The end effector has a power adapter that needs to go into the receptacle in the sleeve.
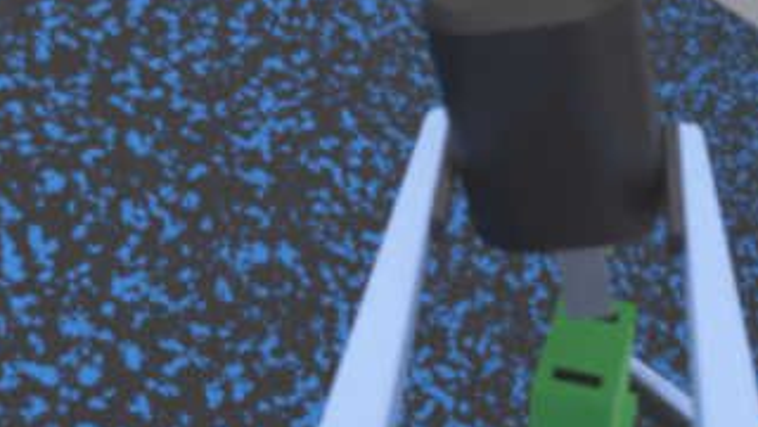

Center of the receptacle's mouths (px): (586, 344)
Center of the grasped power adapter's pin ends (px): (591, 285)
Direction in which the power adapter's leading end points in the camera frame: [0.16, 0.88, 0.45]
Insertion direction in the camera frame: [-0.05, 0.86, 0.51]
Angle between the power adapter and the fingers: 93 deg
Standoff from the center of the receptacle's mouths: 10 mm
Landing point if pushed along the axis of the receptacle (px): (587, 336)
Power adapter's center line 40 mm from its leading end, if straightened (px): (610, 49)
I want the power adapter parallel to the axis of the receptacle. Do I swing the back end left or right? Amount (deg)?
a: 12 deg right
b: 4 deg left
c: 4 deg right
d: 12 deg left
a
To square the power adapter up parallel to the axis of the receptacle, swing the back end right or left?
Right
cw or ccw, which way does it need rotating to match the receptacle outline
cw
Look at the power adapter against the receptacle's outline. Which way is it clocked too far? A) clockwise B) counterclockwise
B
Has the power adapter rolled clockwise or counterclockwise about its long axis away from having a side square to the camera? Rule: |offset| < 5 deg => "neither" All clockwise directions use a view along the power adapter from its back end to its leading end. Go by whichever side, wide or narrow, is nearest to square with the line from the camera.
Clockwise
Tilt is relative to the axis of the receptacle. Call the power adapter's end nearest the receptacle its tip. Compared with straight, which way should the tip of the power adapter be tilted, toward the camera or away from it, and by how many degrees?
Away from the camera, 2°
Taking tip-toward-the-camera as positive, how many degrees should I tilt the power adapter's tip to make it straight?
-2 degrees
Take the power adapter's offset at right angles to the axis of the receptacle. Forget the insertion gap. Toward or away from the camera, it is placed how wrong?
Too far away from the camera
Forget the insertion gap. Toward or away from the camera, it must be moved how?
Toward the camera
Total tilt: 12 deg
